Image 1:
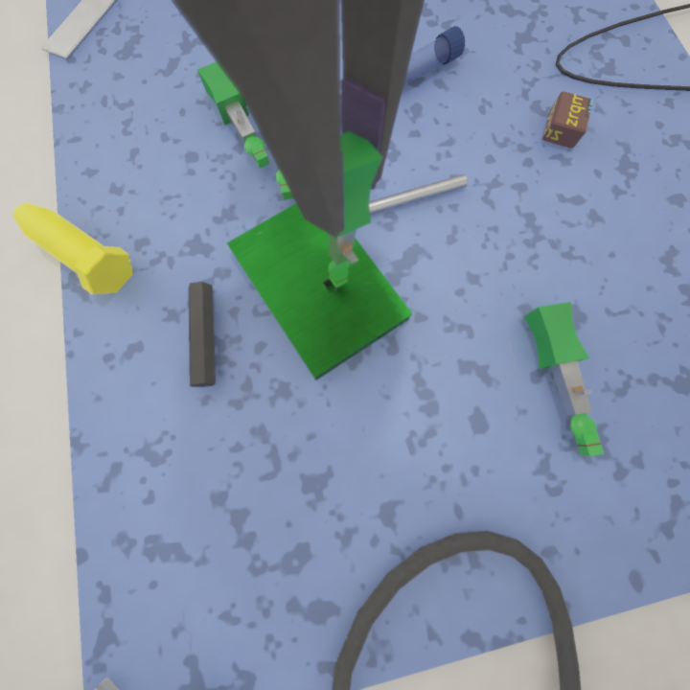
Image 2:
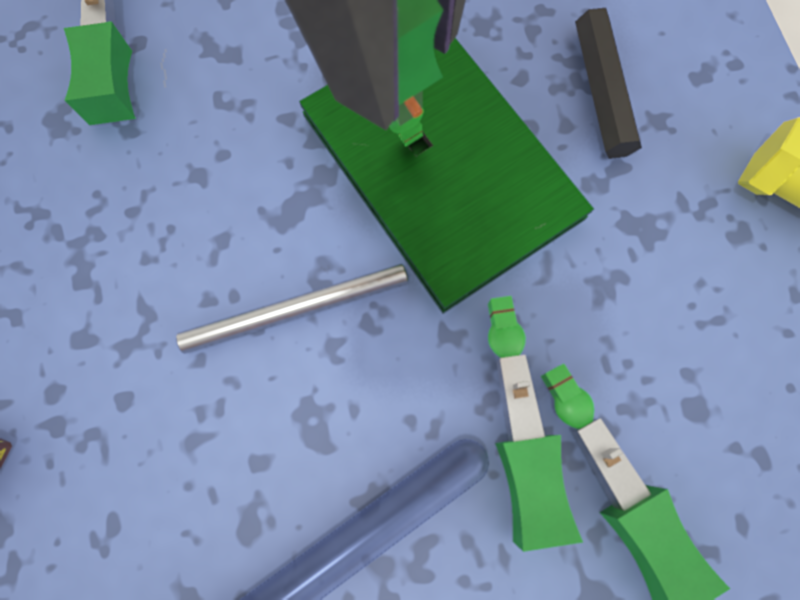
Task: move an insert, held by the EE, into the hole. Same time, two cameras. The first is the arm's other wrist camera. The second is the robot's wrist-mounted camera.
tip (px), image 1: [338, 280]
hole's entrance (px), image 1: [332, 284]
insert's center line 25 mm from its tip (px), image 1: [341, 241]
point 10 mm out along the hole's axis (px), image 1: [331, 274]
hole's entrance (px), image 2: [418, 142]
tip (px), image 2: [408, 133]
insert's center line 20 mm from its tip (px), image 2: [404, 103]
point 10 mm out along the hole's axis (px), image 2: [419, 124]
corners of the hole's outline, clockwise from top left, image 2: [404, 140], [421, 130], [432, 145], [415, 155]
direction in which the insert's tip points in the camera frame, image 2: [0.08, 0.07, 0.99]
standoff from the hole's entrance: 5 mm
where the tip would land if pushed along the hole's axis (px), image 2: [408, 141]
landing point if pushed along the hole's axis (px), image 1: [338, 285]
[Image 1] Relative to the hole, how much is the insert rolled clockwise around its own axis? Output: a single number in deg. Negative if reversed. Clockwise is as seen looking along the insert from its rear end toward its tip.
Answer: 2.3
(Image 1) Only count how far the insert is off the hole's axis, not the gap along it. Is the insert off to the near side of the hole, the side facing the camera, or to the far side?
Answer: near
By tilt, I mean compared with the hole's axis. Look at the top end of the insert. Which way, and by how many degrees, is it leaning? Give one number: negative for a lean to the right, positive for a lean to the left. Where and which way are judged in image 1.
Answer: -4.8°
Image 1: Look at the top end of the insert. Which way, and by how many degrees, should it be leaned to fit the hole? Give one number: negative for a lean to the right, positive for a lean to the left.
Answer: +4.8°
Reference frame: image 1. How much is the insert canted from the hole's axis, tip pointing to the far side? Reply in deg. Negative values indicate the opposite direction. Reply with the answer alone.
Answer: -9.8
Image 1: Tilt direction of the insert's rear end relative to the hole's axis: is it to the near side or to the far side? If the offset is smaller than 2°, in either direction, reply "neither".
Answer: far side
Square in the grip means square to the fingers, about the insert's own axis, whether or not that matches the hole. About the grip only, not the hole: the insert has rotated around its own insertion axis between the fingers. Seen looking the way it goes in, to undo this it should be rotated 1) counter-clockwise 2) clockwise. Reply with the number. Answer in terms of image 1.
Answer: 1
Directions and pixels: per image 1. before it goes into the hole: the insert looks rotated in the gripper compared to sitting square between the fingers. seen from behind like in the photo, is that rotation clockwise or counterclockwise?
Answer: clockwise
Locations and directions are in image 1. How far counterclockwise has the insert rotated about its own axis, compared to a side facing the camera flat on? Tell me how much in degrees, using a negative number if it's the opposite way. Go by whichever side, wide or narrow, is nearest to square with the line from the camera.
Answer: 34.9
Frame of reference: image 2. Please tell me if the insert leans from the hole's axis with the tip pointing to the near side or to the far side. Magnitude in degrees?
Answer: 10.3° to the far side
